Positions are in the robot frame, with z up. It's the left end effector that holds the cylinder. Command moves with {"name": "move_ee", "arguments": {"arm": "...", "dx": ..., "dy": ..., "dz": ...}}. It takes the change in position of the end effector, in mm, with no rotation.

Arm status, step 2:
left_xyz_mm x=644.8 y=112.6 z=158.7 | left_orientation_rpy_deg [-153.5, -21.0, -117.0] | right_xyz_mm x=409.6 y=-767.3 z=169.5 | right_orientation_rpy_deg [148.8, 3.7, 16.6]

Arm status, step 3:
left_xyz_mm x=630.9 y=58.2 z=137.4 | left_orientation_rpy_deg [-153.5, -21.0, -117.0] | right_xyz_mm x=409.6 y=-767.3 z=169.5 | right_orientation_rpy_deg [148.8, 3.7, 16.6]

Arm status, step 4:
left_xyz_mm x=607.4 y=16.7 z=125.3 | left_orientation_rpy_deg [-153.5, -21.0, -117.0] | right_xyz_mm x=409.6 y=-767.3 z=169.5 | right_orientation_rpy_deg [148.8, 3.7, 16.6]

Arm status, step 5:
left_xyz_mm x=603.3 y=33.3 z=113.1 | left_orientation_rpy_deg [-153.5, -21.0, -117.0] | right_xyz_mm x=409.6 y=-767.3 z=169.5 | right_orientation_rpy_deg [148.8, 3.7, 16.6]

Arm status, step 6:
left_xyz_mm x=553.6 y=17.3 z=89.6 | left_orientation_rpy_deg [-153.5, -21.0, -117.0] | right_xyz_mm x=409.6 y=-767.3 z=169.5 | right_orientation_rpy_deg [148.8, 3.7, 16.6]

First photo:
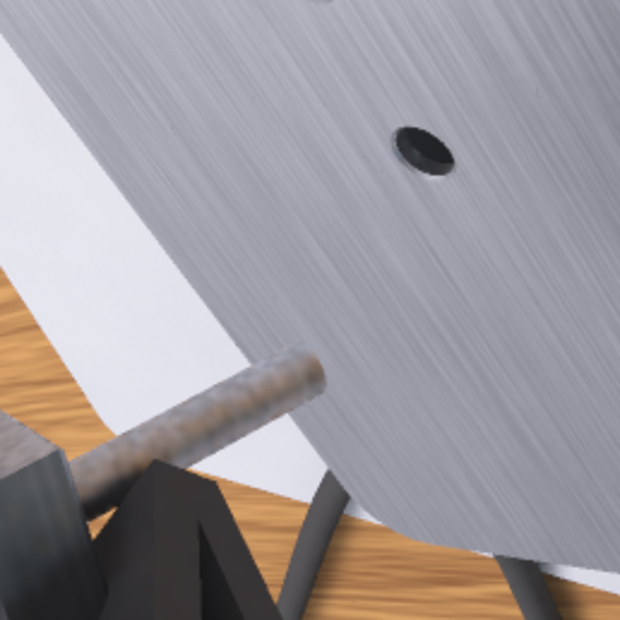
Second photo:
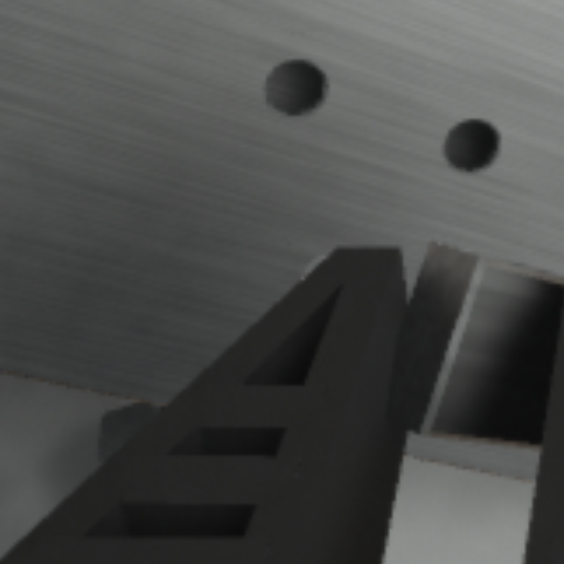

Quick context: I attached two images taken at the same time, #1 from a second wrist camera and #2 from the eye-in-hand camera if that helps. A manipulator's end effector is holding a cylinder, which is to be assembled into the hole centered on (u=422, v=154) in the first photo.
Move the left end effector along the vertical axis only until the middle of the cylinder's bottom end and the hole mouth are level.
{"name": "move_ee", "arguments": {"arm": "left", "dx": 0.0, "dy": 0.0, "dz": -31.3}}

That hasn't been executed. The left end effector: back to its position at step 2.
{"name": "move_ee", "arguments": {"arm": "left", "dx": 91.2, "dy": 95.3, "dz": 69.1}}

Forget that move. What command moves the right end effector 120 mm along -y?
{"name": "move_ee", "arguments": {"arm": "right", "dx": 0.0, "dy": -120.0, "dz": 0.0}}
